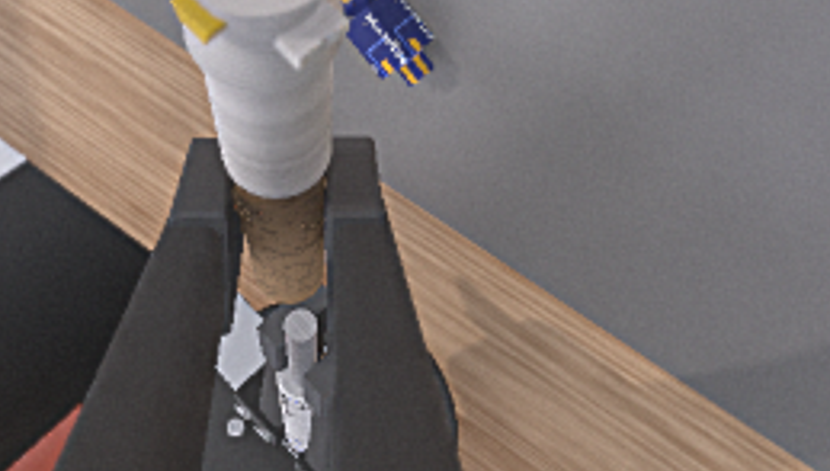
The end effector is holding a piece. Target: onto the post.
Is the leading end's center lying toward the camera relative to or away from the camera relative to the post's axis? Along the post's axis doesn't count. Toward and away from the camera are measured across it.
away
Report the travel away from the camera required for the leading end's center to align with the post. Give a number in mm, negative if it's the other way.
-0.8
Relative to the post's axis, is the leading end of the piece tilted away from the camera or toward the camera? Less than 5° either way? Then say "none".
none
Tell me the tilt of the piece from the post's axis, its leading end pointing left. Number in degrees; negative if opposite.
-0.3
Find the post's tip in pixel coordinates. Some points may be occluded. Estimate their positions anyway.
(300, 325)
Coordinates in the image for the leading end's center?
(289, 270)
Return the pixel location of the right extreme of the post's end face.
(316, 323)
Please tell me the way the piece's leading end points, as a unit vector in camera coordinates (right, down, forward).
[-0.03, 0.40, 0.92]
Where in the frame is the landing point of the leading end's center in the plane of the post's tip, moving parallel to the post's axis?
(293, 320)
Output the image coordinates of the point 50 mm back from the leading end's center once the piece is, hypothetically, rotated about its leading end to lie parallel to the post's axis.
(275, 107)
